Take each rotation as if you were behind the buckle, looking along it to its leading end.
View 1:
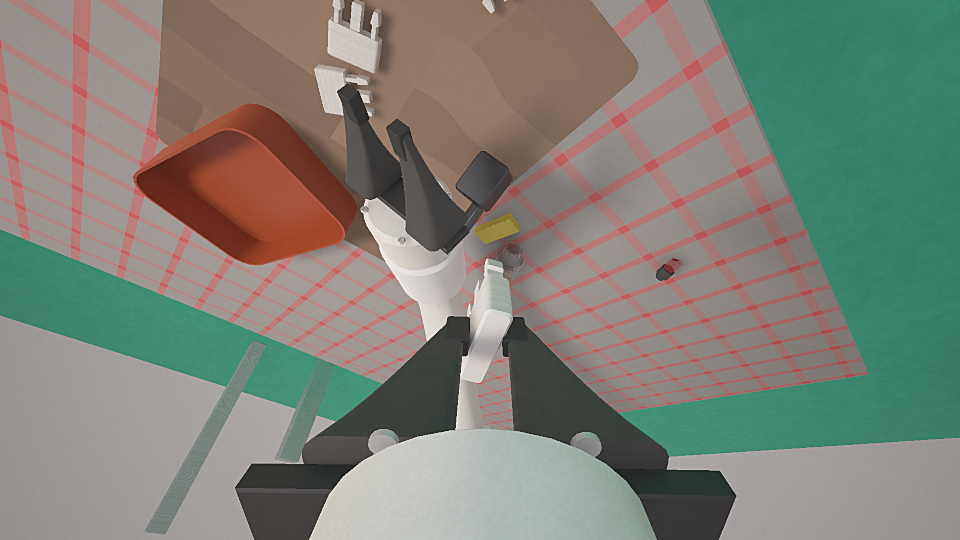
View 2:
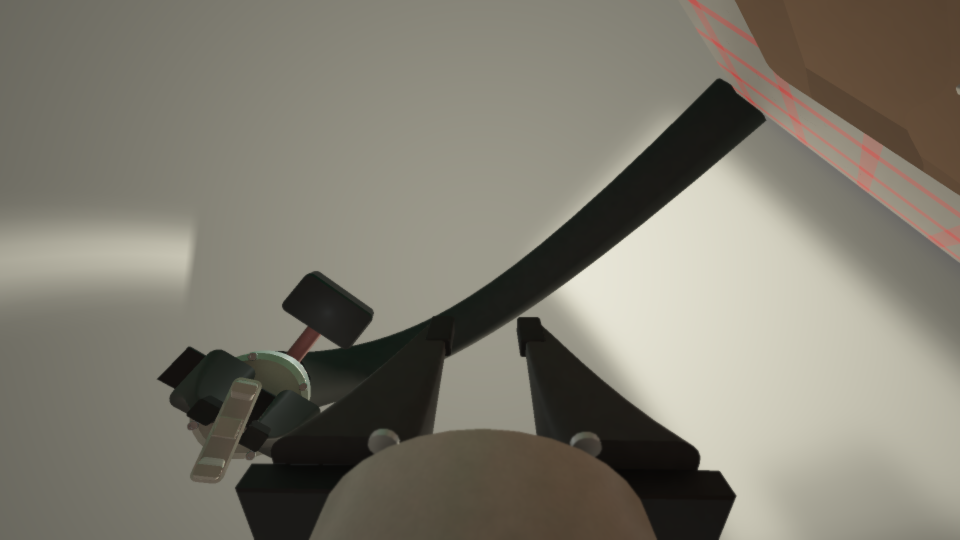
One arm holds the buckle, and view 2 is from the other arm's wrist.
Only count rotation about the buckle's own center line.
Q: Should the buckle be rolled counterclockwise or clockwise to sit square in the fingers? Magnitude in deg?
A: Counterclockwise, 18°
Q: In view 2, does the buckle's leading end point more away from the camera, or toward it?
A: Toward
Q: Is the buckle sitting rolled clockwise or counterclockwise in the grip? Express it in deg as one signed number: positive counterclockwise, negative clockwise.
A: -18
